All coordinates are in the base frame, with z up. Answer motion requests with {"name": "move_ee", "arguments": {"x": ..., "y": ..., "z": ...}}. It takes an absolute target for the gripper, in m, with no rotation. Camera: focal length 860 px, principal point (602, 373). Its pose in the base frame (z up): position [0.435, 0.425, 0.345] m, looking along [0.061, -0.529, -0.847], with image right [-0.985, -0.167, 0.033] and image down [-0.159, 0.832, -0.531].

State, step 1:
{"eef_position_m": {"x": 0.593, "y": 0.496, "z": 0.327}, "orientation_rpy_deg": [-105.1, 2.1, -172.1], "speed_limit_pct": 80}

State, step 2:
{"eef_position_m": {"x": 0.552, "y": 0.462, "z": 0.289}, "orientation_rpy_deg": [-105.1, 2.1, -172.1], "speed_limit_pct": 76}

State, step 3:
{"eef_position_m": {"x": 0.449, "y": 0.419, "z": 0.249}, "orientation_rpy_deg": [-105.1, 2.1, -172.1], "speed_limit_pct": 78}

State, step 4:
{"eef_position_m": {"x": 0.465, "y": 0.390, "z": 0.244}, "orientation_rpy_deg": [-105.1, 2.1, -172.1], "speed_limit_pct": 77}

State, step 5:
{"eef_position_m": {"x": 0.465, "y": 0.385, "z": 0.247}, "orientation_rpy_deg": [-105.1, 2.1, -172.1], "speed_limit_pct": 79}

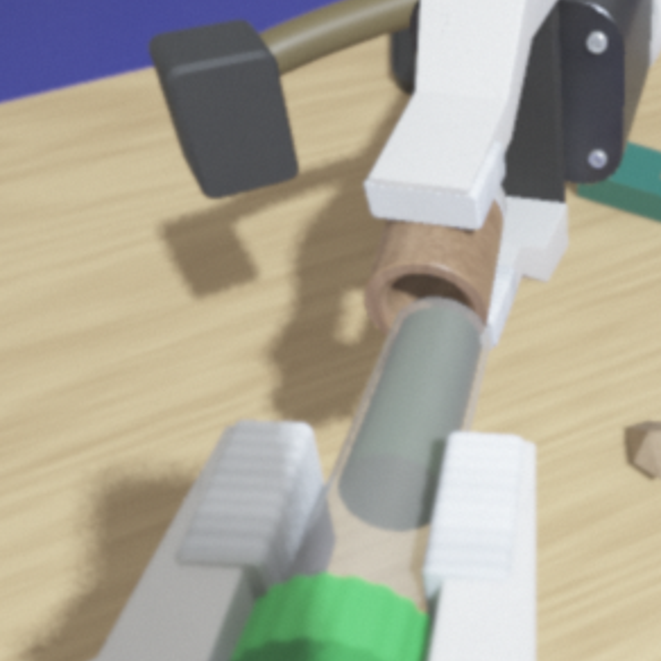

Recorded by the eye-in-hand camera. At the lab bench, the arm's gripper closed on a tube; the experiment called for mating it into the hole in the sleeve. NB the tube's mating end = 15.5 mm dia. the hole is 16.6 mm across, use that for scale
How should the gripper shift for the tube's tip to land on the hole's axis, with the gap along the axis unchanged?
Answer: {"name": "move_ee", "arguments": {"x": 0.475, "y": 0.390, "z": 0.222}}
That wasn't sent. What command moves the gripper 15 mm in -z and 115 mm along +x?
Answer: {"name": "move_ee", "arguments": {"x": 0.580, "y": 0.385, "z": 0.232}}
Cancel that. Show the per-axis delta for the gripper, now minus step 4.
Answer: {"x": 0.000, "y": -0.005, "z": 0.003}
